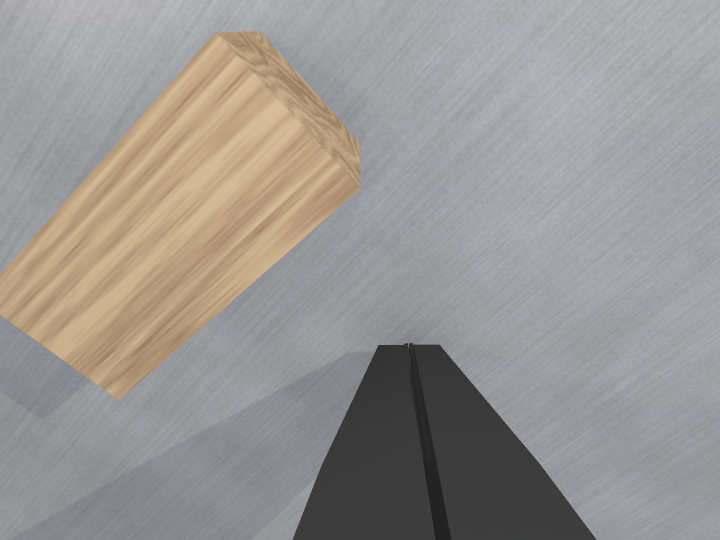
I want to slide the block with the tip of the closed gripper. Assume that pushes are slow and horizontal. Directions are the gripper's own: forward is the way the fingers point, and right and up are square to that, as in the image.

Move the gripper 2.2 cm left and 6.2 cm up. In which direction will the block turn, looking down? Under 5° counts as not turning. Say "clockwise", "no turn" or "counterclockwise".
counterclockwise

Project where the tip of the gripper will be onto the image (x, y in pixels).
[299, 89]

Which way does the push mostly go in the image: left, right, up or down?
up

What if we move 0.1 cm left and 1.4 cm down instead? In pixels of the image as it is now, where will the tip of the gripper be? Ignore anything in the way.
[400, 411]

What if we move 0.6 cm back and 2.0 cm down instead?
[407, 443]
